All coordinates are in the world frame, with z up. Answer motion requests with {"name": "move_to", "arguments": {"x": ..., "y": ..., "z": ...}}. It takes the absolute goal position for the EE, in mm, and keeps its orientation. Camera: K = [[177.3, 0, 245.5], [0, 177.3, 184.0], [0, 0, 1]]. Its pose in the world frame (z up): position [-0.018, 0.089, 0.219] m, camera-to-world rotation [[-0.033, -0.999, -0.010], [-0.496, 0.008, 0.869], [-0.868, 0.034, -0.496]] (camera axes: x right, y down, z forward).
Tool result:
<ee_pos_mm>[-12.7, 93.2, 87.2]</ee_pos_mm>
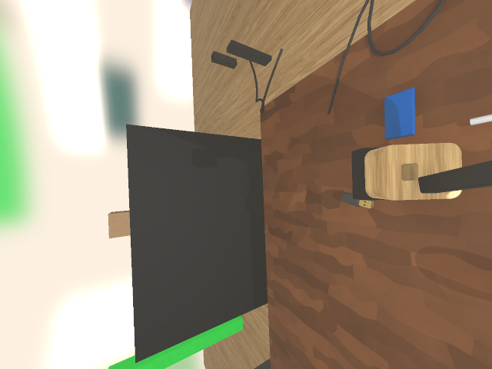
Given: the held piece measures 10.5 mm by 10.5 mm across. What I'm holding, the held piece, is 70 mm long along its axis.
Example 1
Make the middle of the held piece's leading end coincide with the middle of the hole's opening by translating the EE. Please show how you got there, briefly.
Now at [-12.7, 93.2, 87.2]
Move by [8.7, 6.5, 5.7]
x: -12.7 + 8.7 = -4.0
y: 93.2 + 6.5 = 99.7
z: 87.2 + 5.7 = 92.9
Answer: {"name": "move_to", "arguments": {"x": -4.0, "y": 99.7, "z": 92.9}}
